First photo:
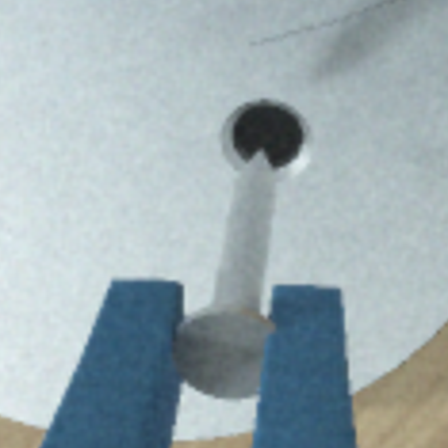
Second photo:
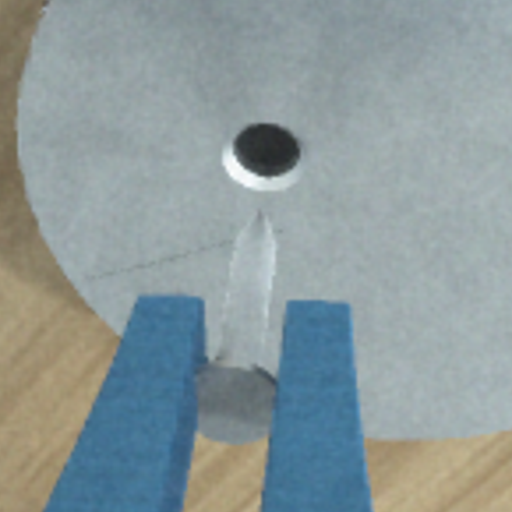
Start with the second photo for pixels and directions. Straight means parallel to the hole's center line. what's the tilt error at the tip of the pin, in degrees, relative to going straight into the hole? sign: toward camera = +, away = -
-6°
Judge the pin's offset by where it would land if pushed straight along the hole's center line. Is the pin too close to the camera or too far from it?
Too far
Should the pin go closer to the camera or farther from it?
Closer
